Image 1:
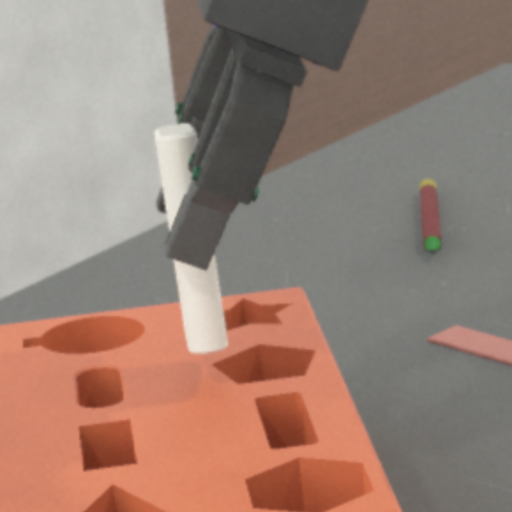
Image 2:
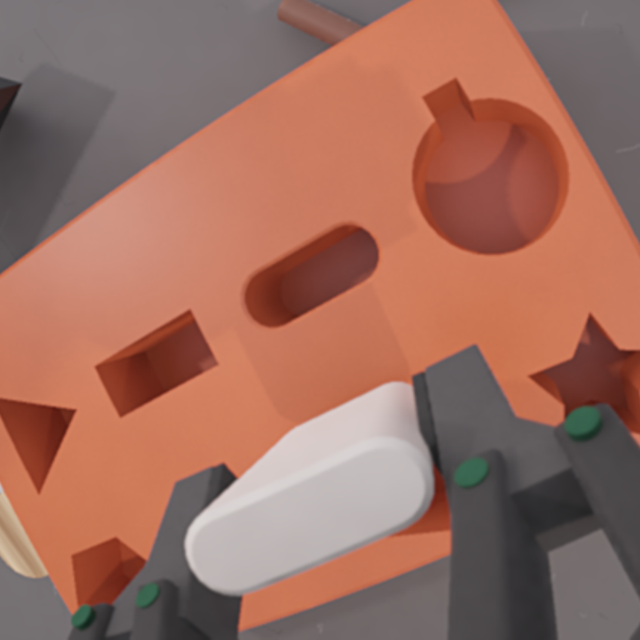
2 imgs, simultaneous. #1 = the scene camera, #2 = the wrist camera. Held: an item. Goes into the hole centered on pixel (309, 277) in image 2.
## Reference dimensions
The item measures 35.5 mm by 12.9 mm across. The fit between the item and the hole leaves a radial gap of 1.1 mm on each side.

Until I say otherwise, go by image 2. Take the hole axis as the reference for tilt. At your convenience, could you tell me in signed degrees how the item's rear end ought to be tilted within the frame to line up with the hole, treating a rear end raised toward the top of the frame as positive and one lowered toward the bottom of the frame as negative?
-5.7°
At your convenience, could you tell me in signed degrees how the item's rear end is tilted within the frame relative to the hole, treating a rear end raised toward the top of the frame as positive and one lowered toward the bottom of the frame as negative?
+5.7°
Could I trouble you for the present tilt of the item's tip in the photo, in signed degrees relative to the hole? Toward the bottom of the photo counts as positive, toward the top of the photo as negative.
+5.7°
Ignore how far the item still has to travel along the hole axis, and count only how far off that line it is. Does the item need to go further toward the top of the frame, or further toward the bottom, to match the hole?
Further toward the top
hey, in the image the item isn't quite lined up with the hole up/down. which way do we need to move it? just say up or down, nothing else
up
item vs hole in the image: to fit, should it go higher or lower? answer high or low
high
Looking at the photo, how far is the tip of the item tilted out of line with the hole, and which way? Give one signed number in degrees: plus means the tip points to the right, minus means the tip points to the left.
-7.2°
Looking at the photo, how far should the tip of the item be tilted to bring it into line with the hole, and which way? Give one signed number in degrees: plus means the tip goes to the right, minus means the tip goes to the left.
7.2°
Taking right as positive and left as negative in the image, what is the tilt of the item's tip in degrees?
-7.2°
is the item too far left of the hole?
no
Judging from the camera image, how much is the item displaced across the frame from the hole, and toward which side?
13.7 mm toward the right
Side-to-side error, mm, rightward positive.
13.7 mm
